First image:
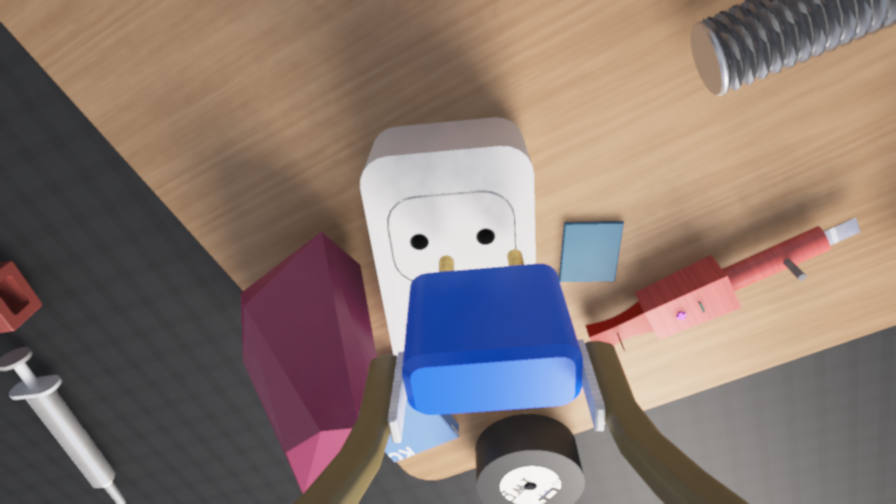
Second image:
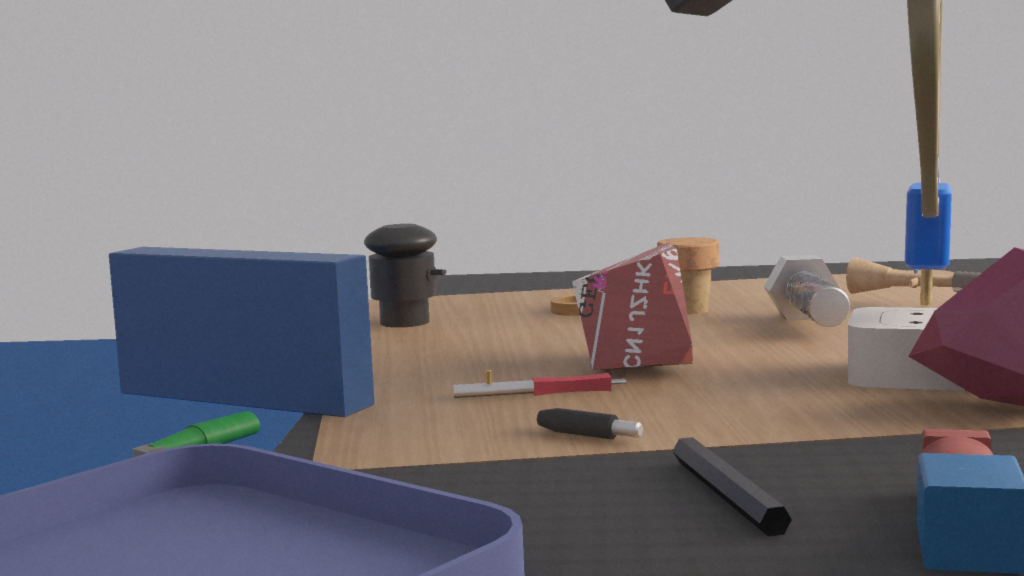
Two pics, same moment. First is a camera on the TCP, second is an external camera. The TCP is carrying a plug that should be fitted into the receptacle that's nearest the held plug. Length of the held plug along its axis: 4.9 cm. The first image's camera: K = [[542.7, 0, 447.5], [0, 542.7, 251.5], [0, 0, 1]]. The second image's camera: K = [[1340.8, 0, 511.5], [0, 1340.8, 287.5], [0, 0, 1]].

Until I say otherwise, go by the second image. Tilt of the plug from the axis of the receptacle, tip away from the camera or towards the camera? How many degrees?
Towards, 1°
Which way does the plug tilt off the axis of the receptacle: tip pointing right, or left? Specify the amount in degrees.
Left, 1°
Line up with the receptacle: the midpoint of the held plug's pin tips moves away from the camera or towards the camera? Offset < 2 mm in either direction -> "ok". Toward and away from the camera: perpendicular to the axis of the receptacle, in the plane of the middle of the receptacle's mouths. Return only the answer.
Towards
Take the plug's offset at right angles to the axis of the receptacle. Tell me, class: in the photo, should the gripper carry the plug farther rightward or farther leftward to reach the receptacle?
It should carry it farther leftward.
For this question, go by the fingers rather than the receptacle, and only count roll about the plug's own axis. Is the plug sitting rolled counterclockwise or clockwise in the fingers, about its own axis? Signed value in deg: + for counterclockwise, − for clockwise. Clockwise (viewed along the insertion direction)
0
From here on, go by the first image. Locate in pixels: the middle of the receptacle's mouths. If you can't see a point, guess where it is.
(452, 239)
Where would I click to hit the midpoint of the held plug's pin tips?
(480, 257)
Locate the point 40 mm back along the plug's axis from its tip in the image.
(490, 358)
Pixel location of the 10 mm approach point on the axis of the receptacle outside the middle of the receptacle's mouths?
(452, 257)
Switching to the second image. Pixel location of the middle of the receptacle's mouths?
(916, 318)
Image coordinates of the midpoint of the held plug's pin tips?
(925, 302)
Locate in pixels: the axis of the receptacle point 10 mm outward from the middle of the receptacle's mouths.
(916, 294)
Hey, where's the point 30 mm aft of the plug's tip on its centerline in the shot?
(928, 230)
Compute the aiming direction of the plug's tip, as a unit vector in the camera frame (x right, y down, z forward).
[0.01, 0.99, 0.15]
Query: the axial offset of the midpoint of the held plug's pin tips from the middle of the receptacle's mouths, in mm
5.4 mm
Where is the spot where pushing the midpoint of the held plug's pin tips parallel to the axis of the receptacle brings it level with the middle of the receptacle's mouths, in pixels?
(925, 314)
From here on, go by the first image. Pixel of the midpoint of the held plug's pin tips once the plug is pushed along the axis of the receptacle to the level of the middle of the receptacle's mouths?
(479, 247)
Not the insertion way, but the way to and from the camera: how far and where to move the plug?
3.1 mm closer to the camera
